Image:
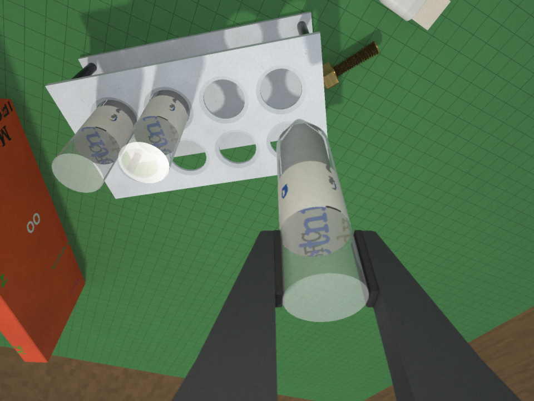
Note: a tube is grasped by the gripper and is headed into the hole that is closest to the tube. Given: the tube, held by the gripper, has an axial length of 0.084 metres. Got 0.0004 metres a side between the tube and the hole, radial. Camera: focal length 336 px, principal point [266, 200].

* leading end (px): [299, 124]
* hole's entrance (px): [281, 91]
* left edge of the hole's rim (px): [260, 94]
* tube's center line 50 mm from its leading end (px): [310, 203]
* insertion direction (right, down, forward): [-0.01, -0.66, 0.75]
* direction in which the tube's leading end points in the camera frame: [0.00, -0.65, 0.76]
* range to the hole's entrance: 17.0 cm
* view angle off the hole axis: 23 degrees
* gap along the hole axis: 29.8 mm
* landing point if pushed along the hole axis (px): [294, 94]
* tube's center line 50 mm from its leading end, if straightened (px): [311, 203]

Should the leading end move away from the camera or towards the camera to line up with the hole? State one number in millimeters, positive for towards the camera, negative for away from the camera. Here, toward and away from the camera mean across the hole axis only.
2.7

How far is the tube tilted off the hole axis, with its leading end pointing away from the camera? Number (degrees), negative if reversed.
0

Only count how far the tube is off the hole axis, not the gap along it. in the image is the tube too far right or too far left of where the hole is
too far right

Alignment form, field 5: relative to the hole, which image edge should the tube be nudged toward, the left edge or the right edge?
Left edge

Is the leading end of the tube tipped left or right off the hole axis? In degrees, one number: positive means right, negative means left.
0
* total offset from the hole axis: 6.6 mm
